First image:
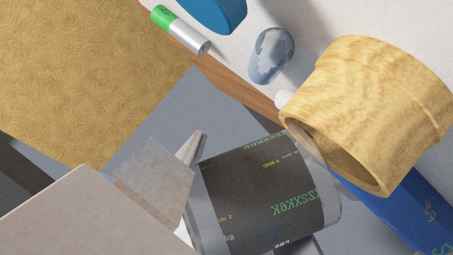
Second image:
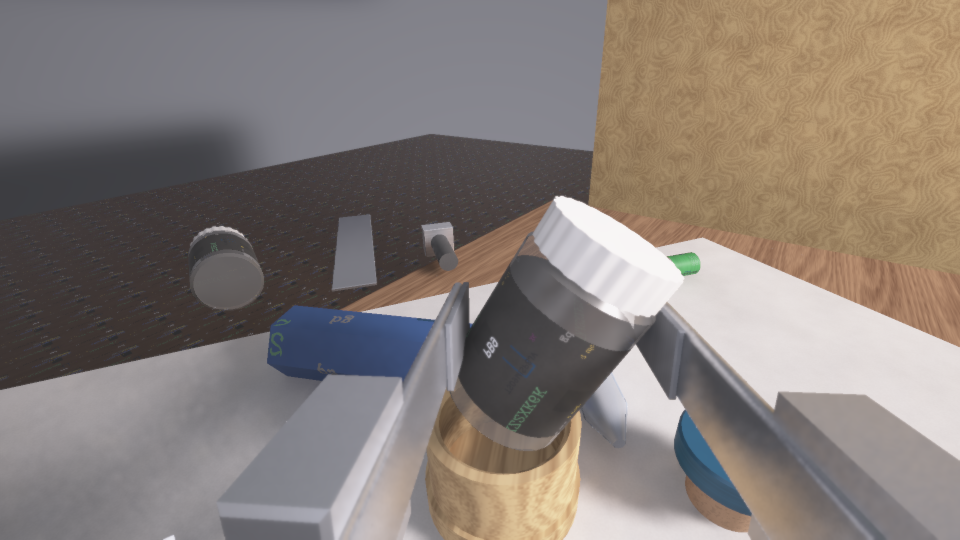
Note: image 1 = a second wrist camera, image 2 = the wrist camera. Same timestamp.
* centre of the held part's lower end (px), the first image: (316, 172)
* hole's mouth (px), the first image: (329, 154)
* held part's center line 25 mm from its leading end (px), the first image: (264, 192)
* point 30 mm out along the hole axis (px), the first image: (287, 205)
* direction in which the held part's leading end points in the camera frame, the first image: [0.93, -0.35, 0.08]
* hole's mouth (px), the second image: (501, 413)
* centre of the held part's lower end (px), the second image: (501, 397)
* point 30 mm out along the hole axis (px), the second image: (501, 350)
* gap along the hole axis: 10.2 mm
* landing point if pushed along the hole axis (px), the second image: (501, 418)
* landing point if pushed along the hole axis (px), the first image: (331, 154)
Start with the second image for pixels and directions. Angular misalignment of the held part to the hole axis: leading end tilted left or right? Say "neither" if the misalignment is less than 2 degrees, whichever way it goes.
left
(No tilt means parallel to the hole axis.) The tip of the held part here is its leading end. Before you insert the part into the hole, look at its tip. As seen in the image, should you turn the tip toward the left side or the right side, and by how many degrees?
The right side, 29 degrees
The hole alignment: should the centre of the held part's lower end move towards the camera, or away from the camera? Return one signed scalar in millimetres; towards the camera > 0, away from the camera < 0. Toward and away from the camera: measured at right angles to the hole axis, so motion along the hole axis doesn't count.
-2.1
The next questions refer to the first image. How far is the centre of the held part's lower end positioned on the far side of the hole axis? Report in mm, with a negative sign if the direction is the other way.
-2.0
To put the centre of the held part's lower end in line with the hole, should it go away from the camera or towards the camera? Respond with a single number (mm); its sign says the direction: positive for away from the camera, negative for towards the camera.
2.0
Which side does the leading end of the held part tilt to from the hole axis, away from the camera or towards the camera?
away
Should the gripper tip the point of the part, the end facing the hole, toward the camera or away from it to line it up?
Toward the camera
